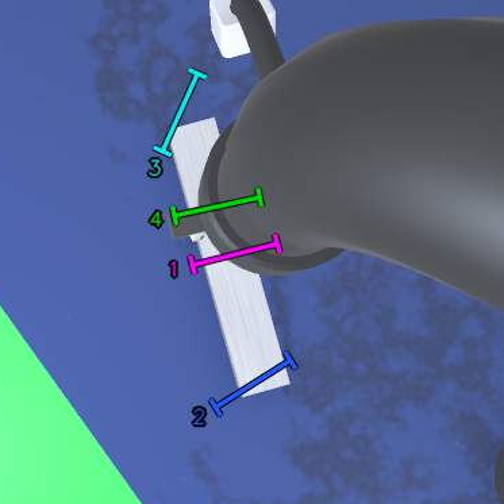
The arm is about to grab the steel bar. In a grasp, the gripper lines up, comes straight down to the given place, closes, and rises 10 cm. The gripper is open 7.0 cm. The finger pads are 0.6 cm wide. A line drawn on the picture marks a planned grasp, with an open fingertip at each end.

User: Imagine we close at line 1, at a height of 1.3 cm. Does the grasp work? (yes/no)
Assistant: yes
